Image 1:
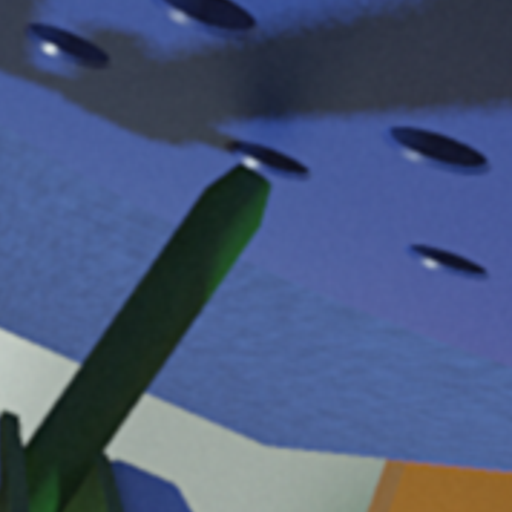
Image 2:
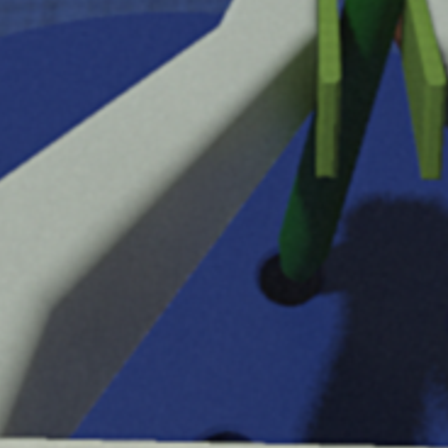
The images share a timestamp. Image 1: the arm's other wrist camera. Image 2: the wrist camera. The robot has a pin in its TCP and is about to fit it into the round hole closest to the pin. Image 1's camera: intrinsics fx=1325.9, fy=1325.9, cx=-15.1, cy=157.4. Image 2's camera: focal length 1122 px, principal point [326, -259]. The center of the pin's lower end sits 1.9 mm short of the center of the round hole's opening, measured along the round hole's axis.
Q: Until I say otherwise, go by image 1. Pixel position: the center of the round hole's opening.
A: [268, 160]
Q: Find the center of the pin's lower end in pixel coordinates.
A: [255, 174]
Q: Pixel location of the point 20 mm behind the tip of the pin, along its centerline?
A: [133, 348]
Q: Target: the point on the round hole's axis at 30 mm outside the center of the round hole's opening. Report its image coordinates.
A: [149, 458]
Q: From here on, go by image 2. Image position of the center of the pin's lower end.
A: [297, 268]
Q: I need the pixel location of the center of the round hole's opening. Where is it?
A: [290, 275]
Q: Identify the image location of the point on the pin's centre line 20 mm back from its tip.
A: [335, 134]
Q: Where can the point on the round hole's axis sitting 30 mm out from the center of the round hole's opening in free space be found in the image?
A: [295, 88]
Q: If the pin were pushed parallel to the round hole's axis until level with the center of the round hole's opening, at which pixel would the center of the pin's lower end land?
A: [297, 278]
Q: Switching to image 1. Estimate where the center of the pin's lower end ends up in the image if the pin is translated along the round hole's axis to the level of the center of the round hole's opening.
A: [262, 156]
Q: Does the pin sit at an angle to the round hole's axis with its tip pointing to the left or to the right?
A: Right
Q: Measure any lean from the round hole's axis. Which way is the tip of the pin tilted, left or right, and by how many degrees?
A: Right, 13 degrees
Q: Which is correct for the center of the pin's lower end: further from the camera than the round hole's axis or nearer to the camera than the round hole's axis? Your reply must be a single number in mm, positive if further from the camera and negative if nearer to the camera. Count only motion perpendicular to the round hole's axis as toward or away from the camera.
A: -0.7
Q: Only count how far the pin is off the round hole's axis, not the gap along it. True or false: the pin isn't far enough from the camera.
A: True
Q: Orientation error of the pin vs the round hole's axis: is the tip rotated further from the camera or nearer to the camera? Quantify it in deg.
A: 4° nearer
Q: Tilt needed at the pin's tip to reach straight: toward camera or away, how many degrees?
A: Away, 4°
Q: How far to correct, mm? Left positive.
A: -0.6 mm
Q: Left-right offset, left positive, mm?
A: 0.6 mm
